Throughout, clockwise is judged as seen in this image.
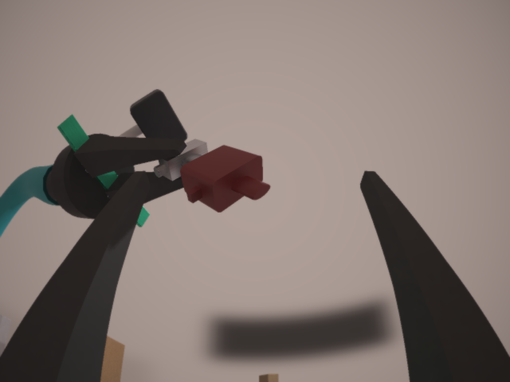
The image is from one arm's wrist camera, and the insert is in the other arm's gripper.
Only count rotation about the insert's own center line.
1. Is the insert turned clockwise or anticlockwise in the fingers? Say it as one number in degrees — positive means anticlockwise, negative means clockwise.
-17
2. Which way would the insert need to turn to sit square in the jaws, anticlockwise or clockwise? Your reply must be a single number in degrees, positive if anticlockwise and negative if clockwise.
17
